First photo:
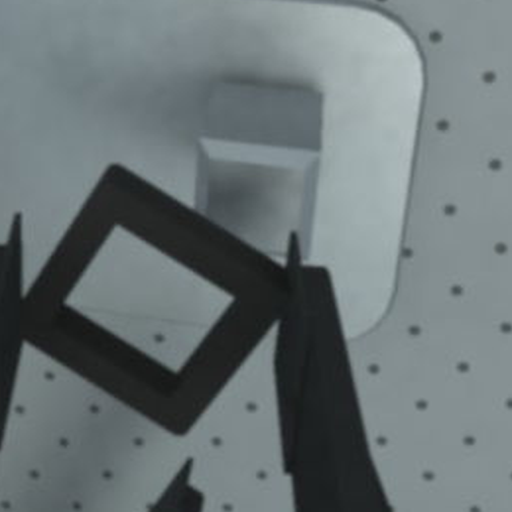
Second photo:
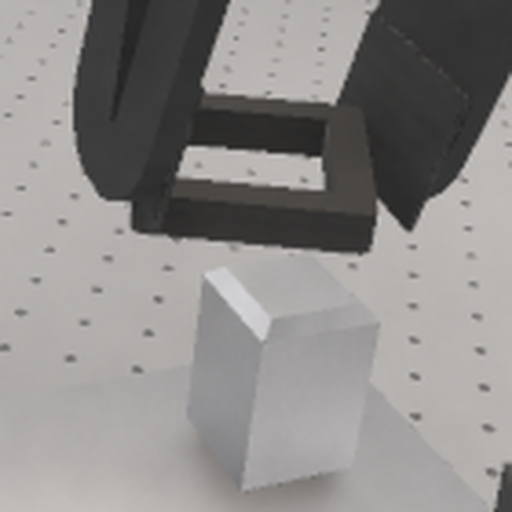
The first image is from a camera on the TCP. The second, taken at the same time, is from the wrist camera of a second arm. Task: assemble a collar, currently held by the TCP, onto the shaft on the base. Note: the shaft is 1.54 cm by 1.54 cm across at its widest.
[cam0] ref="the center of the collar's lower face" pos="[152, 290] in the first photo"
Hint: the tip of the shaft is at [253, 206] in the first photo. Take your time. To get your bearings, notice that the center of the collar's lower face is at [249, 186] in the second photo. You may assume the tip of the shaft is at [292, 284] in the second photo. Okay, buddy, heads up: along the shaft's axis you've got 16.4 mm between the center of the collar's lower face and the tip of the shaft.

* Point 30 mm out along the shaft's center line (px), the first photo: [230, 339]
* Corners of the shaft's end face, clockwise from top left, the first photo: [209, 158], [304, 169], [295, 253], [203, 241]
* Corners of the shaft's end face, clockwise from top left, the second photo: [224, 266], [310, 253], [361, 303], [271, 318]
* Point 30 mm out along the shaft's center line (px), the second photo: [329, 45]
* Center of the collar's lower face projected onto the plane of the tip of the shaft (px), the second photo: [232, 315]
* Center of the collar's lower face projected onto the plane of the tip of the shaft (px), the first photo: [173, 224]
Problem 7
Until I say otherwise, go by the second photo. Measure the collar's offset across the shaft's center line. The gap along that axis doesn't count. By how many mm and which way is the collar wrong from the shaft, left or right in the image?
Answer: 6 mm left
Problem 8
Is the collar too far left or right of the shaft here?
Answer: left
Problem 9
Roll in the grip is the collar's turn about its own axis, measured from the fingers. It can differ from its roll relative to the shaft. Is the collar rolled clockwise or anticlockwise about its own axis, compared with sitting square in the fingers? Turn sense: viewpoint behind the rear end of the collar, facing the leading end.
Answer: Clockwise
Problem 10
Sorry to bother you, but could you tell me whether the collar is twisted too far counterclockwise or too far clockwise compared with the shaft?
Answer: Clockwise
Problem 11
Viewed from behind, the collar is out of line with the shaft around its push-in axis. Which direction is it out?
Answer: Clockwise
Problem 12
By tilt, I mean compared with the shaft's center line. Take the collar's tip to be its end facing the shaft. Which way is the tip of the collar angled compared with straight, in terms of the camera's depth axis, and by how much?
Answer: Away from the camera, 3°
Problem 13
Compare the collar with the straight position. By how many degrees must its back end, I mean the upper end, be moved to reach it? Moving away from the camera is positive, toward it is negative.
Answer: +3°
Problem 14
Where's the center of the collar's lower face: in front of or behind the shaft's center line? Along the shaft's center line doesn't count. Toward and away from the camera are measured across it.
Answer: In front
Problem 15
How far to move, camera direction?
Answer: 9 mm away from the camera.
